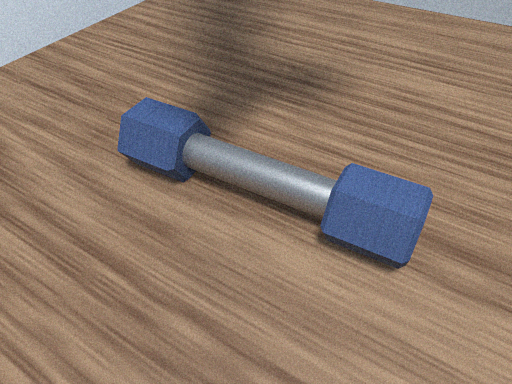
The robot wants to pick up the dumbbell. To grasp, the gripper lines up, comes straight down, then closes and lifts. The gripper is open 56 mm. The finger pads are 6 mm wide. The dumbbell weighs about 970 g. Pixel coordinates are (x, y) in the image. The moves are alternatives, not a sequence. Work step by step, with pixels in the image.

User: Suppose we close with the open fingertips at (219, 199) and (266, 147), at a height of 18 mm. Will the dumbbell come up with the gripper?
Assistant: Way in: clear.
The fingers overlap it by 15 mm from their tips.
Width at the pads: 24 mm
Once gripped, the pads press on it head-on.
Weight: about 970 g
Center of mass: (258, 173), 11 mm horizontally from the middle of where it's gripped
The pads can hold that.
Answer: Yes.

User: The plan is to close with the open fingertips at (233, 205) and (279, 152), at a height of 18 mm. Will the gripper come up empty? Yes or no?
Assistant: Way in: clear.
The fingers overlap it by 15 mm from their tips.
Width at the pads: 23 mm
Once gripped, the pads press on it head-on.
Weight: about 970 g
Center of mass: (258, 173), 1 mm horizontally from the middle of where it's gripped
The pads can hold that.
Answer: No
